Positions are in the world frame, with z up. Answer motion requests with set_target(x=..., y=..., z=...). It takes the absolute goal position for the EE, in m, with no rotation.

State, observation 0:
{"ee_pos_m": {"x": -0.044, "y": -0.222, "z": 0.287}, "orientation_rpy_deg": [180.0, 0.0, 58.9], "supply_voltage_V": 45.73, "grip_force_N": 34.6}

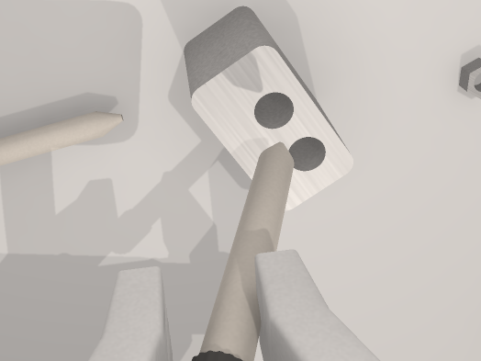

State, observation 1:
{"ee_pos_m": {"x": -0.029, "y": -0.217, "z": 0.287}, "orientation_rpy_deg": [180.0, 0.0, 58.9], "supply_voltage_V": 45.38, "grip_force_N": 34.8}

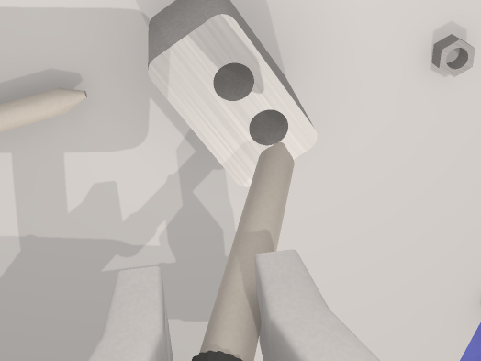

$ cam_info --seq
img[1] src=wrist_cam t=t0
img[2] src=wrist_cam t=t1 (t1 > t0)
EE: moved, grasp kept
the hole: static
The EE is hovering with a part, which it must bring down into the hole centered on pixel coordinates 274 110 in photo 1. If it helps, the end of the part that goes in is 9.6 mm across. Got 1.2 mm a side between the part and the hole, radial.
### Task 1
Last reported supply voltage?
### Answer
45.38 V
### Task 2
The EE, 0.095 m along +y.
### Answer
set_target(x=-0.029, y=-0.122, z=0.287)
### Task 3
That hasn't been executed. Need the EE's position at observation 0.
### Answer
{"x": -0.044, "y": -0.222, "z": 0.287}
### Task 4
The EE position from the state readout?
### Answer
{"x": -0.029, "y": -0.217, "z": 0.287}
